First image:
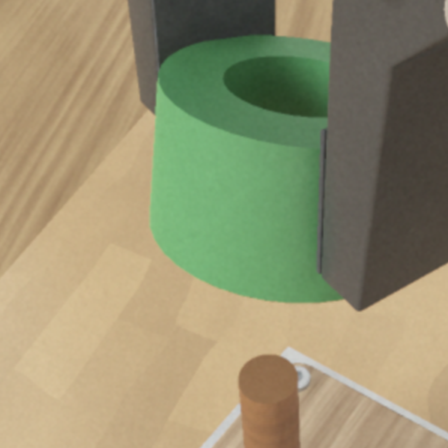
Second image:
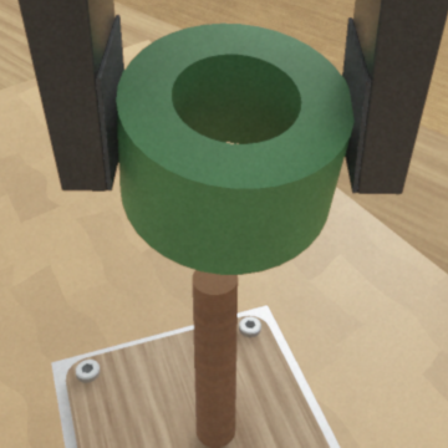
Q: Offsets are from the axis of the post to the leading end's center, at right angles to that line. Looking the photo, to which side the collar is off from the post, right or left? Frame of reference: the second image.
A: Right
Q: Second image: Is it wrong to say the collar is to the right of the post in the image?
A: No
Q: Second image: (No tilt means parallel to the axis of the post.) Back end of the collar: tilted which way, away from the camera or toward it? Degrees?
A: Toward the camera, 13.0°
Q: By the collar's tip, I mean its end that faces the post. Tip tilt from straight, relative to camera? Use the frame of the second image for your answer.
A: 13.0° away from the camera.
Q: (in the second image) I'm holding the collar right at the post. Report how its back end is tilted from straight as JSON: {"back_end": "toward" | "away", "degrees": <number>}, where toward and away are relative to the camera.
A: {"back_end": "toward", "degrees": 13.0}
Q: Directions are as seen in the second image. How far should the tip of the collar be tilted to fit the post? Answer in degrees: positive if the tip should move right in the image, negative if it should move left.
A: +3.9°
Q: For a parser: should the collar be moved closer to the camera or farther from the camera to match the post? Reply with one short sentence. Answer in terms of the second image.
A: It should be moved farther from the camera.
